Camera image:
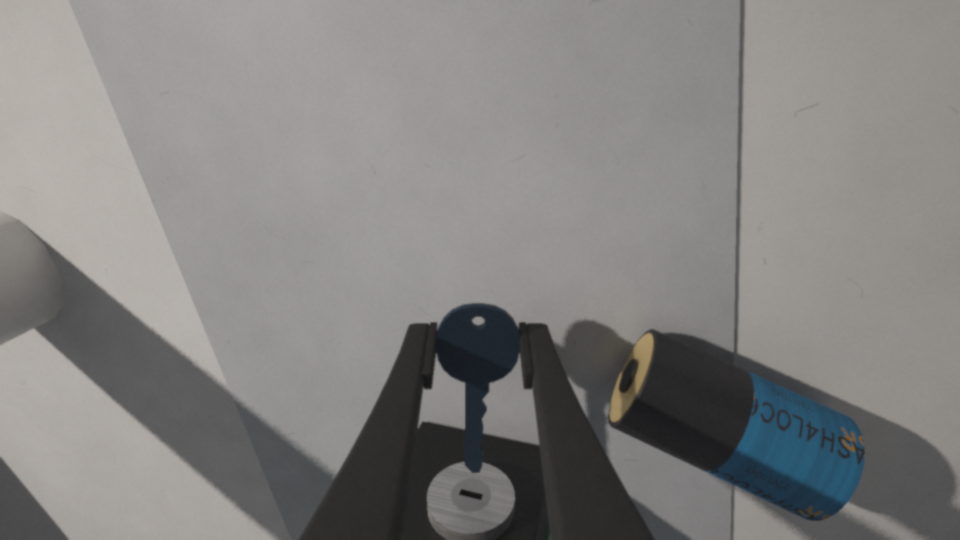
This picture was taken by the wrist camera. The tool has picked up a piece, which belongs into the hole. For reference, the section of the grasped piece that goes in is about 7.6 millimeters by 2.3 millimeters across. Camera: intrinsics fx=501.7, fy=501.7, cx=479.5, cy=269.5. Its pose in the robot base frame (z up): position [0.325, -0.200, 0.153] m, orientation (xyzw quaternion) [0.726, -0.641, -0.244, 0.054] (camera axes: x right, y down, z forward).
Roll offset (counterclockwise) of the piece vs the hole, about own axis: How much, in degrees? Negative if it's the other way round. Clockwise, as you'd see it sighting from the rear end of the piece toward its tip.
17
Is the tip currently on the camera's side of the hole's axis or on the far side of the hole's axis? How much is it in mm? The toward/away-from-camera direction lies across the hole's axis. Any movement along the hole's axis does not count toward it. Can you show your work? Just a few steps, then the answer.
Tip at (475, 470), hole at (470, 494)
Gap along the axis ≈ 9.3 mm
Pushed straight in, it lands at (475, 491)
Its miss has a component of 3.2 px away from the camera
Scale that way ≈ 2.41 px/mm
Offset = 3.2 / 2.41 = 1.3 mm
So: Far side, 1.3 mm
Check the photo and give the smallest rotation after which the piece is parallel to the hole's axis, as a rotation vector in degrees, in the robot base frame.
[0, -7, -1]
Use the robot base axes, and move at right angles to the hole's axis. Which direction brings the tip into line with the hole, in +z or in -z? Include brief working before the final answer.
Move right ≈ -1.7 mm, along [0.06, -0.95, -0.30]
Move away from the camera ≈ -1.3 mm, along [-0.02, 0.30, -0.95]
z: -1.7 × -0.3 + -1.3 × -0.95 = 1.7 mm
So: +z
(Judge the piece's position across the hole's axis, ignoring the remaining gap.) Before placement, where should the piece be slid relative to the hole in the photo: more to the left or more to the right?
It should be slid more to the left.
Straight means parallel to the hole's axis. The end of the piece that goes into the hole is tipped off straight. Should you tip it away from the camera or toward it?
away
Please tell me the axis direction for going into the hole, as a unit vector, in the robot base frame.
[-1.00, -0.06, 0.00]
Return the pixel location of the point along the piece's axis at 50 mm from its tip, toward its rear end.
(478, 332)
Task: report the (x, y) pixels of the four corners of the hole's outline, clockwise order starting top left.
(461, 488), (483, 494), (481, 500), (458, 494)
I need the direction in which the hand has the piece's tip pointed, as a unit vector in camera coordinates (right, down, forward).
[-0.02, 0.96, 0.29]
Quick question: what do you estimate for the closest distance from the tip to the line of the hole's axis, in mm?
2.1 mm
